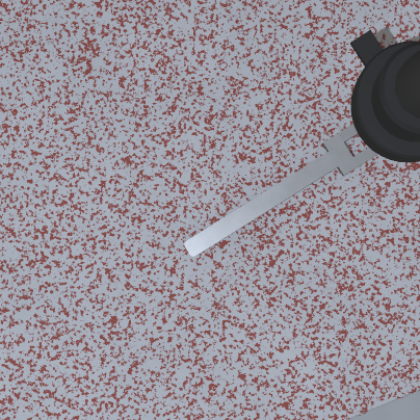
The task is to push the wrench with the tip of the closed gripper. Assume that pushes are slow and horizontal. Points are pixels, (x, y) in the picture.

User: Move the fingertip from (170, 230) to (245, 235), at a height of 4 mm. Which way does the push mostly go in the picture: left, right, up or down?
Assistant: right

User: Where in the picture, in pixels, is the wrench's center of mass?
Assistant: (286, 189)

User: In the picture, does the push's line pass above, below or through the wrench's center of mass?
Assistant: Below it

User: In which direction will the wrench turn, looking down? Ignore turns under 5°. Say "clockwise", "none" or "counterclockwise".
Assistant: counterclockwise
